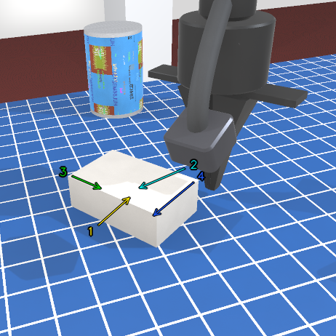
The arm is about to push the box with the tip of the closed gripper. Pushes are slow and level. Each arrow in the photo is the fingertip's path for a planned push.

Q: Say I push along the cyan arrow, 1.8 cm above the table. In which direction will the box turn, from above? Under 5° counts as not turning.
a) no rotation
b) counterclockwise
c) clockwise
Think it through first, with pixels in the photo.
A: The push goes from (184, 168) to (140, 187).
In the photo, it goes mostly left.
The center of mass is at (132, 193).
The push's line passes through the center of mass.
Pushing left, through the center of mass, slides it with almost no turn.
Answer: a
